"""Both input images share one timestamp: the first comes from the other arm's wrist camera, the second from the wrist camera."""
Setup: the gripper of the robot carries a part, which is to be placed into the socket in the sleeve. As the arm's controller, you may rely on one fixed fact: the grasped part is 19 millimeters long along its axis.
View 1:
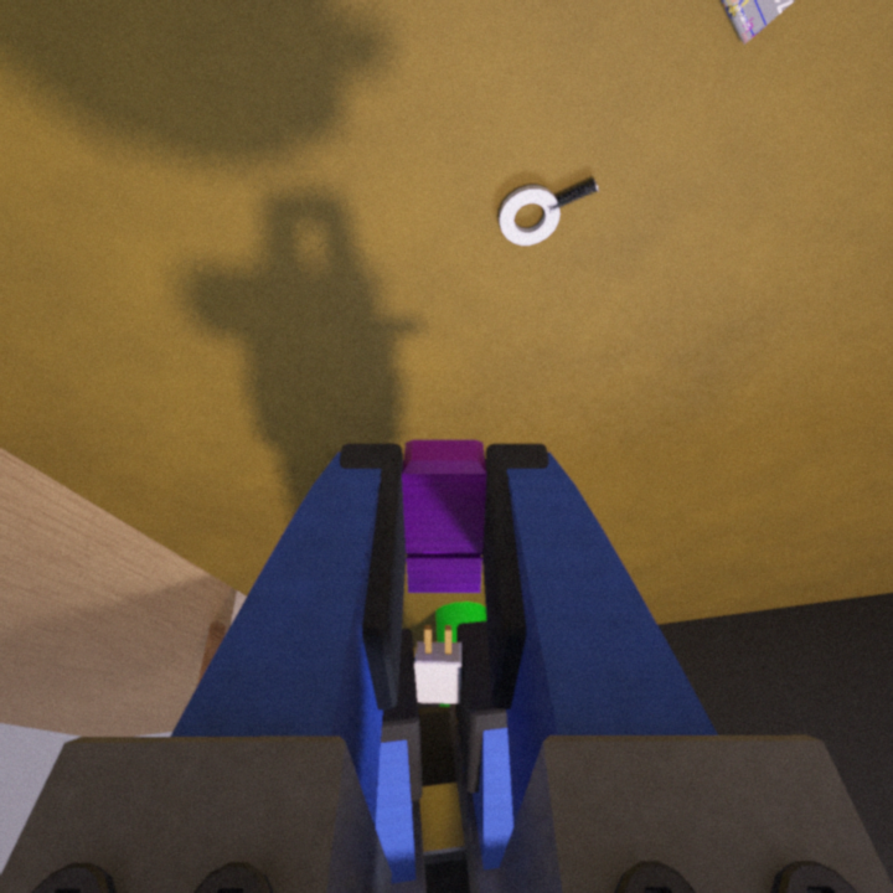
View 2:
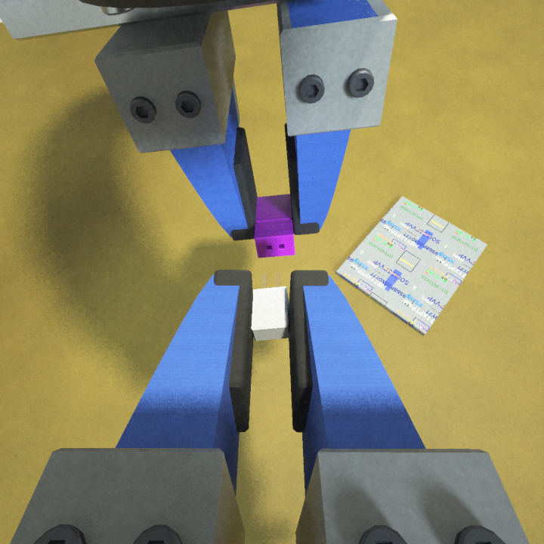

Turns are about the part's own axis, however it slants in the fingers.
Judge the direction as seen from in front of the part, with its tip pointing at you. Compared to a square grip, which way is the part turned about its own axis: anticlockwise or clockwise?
clockwise
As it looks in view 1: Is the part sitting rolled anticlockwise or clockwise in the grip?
clockwise
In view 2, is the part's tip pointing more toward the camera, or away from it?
away
